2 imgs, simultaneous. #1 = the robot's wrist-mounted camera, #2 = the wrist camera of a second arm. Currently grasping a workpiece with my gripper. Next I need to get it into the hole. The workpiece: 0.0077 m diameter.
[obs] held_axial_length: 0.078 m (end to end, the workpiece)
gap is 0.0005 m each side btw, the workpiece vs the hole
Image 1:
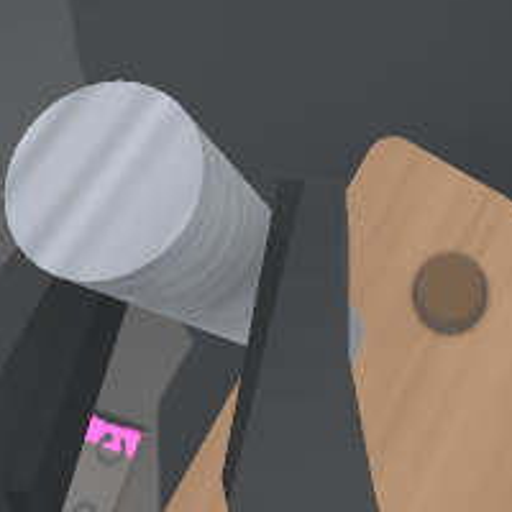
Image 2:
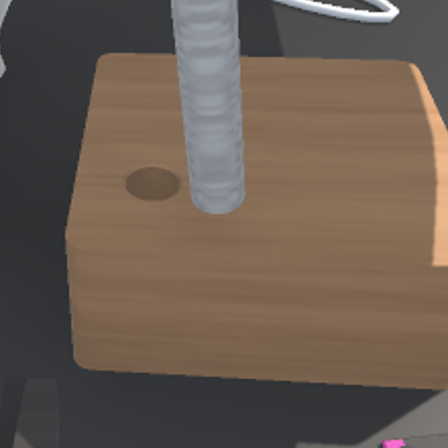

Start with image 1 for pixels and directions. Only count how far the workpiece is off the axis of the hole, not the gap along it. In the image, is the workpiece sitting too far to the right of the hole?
No
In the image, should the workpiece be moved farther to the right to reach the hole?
Yes
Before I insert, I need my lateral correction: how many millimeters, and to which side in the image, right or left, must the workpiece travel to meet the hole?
13.2 mm, right
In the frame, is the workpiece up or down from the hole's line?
It's down from the line in the frame.
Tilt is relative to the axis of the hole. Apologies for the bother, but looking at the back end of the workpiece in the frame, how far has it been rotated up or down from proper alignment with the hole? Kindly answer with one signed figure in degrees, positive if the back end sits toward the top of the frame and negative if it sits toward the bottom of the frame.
+8°
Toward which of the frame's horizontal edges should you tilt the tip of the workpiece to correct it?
Toward the top edge
